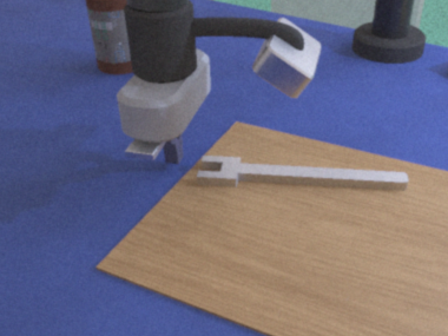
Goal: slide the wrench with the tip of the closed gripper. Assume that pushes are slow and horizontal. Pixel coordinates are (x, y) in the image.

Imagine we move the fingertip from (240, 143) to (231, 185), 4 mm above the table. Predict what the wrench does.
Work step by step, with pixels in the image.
In the image, it goes mostly down.
The center of mass is at (292, 175).
The push's line passes left of the center of mass.
Pushing down, left of the center of mass, turns it counterclockwise.
Answer: It slides, and turns counterclockwise by about 25° (seen from above).
